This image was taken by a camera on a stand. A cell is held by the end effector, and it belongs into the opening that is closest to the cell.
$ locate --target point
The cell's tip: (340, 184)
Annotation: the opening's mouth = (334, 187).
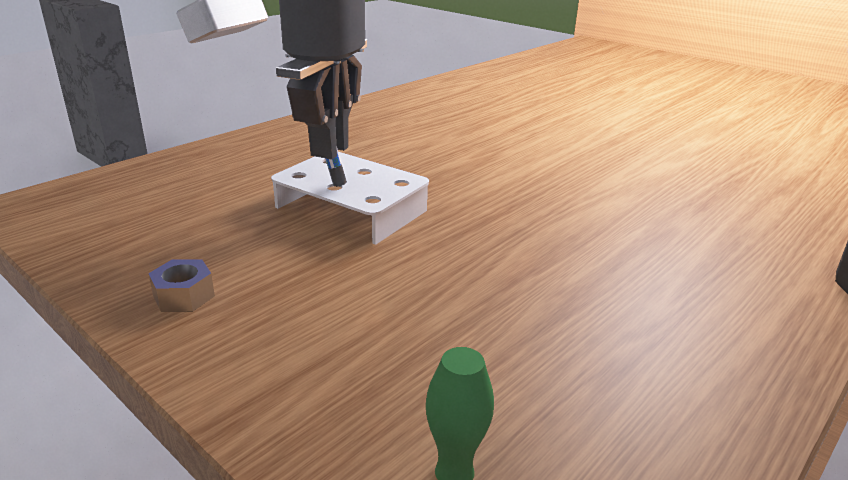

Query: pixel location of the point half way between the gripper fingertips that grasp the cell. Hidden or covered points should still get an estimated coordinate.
(329, 151)

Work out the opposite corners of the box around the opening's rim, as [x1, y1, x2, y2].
[326, 183, 342, 190]

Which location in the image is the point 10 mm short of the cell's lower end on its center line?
(336, 171)

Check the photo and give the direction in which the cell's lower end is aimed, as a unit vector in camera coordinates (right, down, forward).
[0.21, 0.87, 0.44]

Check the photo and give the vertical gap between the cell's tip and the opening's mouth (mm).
3.1

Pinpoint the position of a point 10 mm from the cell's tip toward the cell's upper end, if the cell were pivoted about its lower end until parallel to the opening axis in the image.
(339, 171)

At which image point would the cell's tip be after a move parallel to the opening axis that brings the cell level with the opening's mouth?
(340, 187)

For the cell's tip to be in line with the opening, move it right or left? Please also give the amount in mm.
4.3 mm left

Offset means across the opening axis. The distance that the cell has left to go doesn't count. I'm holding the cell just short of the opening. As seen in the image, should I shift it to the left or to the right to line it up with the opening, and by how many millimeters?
To the left, 4.3 mm

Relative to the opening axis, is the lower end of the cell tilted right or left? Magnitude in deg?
13° right

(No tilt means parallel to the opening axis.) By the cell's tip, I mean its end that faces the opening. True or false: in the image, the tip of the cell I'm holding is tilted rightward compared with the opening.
True
